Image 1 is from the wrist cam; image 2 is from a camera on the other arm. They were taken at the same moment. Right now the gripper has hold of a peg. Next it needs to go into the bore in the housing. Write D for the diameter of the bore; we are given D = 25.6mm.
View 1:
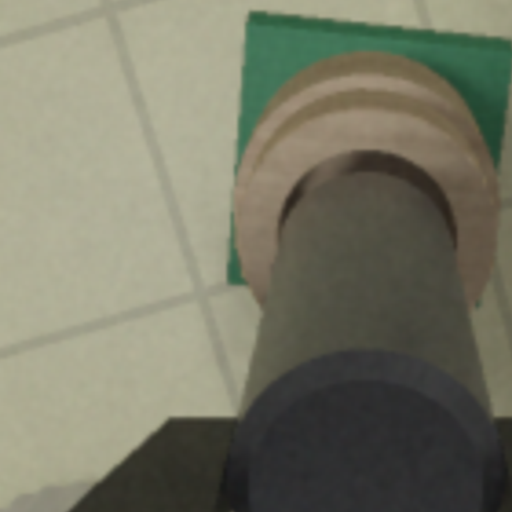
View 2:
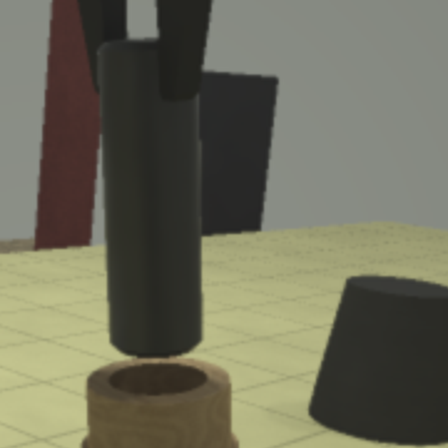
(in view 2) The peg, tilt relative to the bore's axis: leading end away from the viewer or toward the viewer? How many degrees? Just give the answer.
0°
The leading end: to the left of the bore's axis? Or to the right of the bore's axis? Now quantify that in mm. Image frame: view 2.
0 mm
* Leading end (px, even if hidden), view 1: (365, 255)
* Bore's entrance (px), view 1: (366, 239)
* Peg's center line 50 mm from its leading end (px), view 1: (365, 382)
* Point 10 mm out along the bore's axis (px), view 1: (366, 257)
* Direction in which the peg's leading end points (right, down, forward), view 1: [0.00, -0.33, 0.94]
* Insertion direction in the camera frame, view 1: [0.00, -0.34, 0.94]
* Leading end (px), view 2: (156, 346)
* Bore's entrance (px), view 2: (157, 378)
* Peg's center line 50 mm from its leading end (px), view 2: (150, 149)
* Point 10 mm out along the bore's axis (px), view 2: (156, 341)
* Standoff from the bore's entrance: 8 mm
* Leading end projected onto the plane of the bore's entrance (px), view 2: (156, 378)
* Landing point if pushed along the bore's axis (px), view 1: (365, 239)
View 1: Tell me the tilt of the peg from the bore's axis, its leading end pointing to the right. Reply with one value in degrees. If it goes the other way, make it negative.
0
